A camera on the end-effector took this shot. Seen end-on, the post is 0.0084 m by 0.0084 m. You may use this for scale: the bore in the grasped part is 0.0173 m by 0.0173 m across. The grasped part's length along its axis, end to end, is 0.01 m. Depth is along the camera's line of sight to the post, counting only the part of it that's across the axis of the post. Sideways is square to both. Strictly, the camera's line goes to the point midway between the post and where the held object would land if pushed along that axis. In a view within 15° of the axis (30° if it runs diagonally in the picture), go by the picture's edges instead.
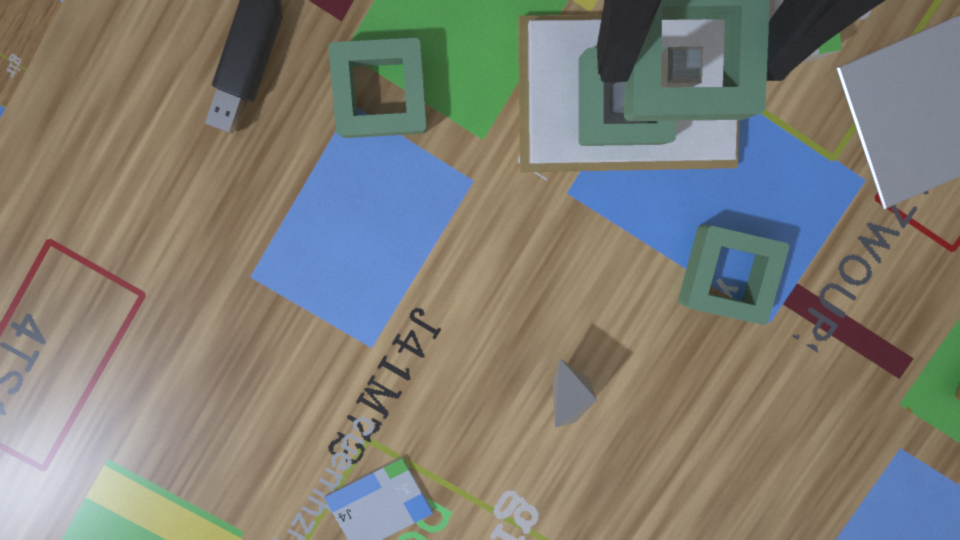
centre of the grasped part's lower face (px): (686, 57)
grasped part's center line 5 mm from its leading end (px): (693, 52)
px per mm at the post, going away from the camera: 4.2
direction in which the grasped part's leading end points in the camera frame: [0.01, -0.10, 0.99]
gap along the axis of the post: 1.2 mm
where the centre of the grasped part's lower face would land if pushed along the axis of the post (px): (684, 58)
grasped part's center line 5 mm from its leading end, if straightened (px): (694, 52)

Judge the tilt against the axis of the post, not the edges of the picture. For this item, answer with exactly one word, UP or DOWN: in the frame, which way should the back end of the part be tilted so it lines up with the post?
DOWN

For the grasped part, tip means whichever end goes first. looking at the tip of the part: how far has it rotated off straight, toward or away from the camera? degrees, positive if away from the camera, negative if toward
+2°

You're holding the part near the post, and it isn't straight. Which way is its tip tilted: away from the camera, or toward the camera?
away

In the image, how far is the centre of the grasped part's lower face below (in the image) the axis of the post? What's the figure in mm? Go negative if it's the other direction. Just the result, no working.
-1.3
